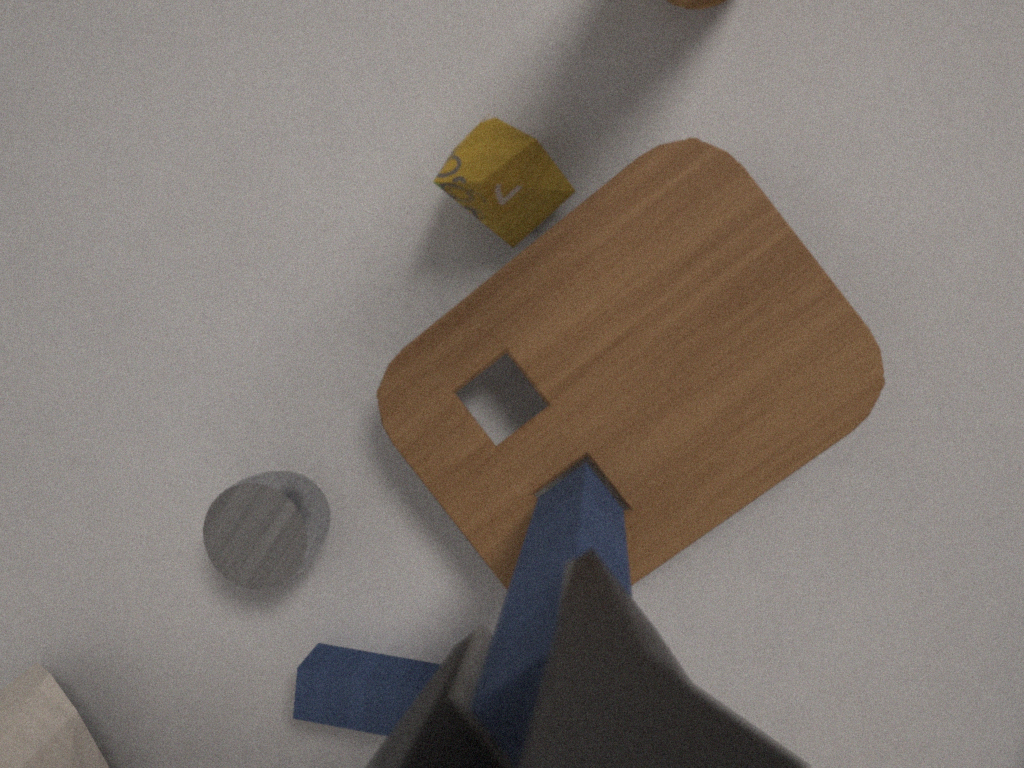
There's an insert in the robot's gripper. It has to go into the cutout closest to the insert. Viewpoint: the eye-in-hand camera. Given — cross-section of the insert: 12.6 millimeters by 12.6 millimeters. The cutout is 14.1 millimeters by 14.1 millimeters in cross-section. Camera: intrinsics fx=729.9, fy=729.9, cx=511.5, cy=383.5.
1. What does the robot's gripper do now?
It's lined up and straight, so push it straight in.
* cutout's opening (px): (580, 502)
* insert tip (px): (580, 503)
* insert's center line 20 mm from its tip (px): (577, 533)
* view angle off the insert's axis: 16°
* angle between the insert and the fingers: 0°
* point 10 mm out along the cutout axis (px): (579, 516)

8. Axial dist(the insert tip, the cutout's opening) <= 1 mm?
yes
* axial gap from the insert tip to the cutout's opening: 0.2 mm
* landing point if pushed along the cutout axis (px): (580, 503)
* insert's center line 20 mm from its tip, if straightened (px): (577, 533)
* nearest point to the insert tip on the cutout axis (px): (580, 503)
